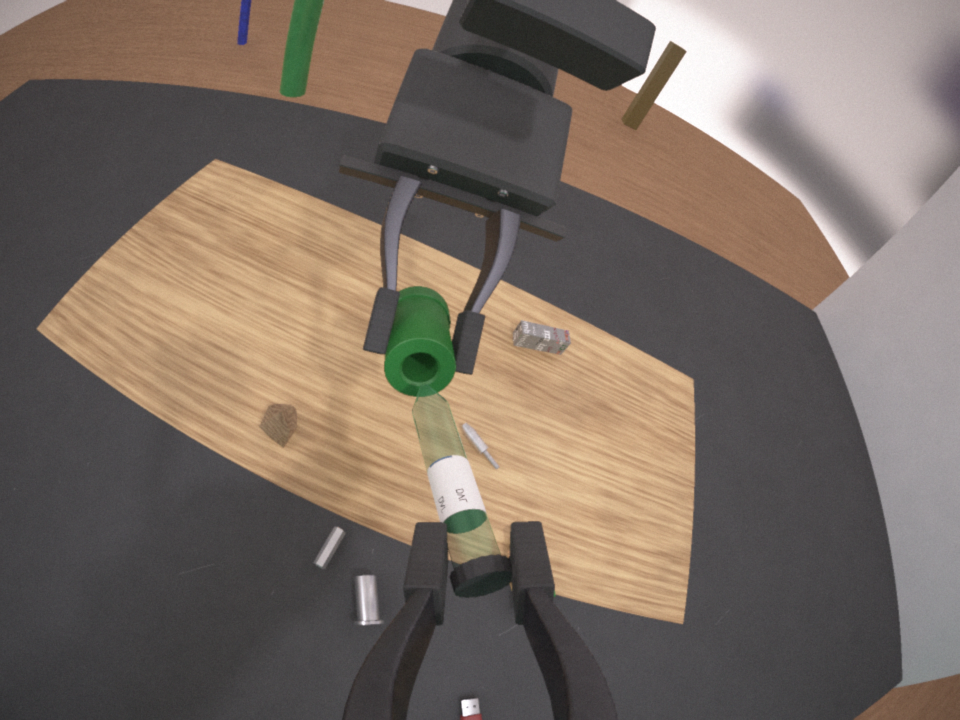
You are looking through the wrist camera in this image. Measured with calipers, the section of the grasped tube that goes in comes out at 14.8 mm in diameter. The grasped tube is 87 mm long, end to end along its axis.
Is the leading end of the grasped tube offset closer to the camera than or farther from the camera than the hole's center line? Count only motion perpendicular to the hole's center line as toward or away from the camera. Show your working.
Tip at (424, 387), hole at (420, 369)
Gap along the axis ≈ 10.7 mm
Pushed straight in, it lands at (423, 372)
Its miss has a component of 2.9 px farther from the camera
Scale that way ≈ 1.91 px/mm
Offset = 2.9 / 1.91 = 1.5 mm
Final answer: Farther

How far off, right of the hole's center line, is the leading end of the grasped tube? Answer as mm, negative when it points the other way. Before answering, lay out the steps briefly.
Tip at (424, 387), hole at (420, 369)
Gap along the axis ≈ 10.7 mm
Pushed straight in, it lands at (423, 372)
Its miss has a component of 2.9 px right
Scale that way ≈ 2.33 px/mm
Offset = 2.9 / 2.33 = 1.2 mm
Final answer: 1.2

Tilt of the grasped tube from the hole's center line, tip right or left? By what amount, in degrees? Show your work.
Tip at (424, 387)
50 mm back along its center line: (453, 485)
If it were straight, that would be at (431, 479)
The difference has a component of 21.2 px right
At about 3.04 px/mm, that's 21.2 / 3.04 = 7.0 mm
Its rear end leans asin(7.0 / 50) = 8° that way, so its tip points left
Final answer: 8° left

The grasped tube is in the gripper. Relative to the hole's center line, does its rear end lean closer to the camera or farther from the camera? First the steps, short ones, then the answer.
If it were straight, the grasped tube would be seen about 37° from end-on
It's seen about 43° from end-on
Its rear end leans 43 - 37 = 6° farther from the camera, so its tip points closer to the camera
Final answer: Farther
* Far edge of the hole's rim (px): (421, 383)
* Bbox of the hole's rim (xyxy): [401, 354, 438, 383]
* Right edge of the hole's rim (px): (438, 368)
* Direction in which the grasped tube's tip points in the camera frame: [-0.27, -0.61, 0.74]
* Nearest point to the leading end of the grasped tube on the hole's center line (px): (420, 384)
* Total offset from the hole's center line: 2.0 mm
